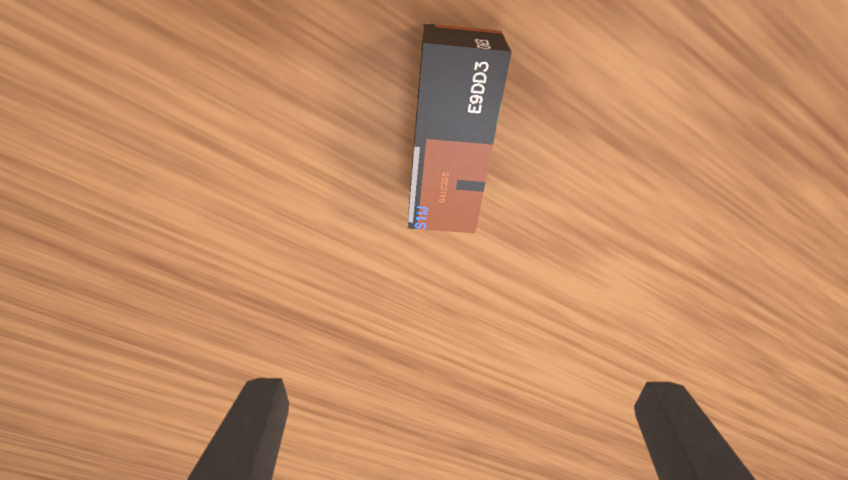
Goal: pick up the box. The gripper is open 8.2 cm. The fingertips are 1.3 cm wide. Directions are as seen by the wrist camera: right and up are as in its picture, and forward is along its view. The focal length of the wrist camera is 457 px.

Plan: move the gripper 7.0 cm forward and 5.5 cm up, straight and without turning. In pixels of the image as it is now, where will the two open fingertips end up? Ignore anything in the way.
[341, 188] and [554, 191]

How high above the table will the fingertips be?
4.1 cm

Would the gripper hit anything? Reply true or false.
false
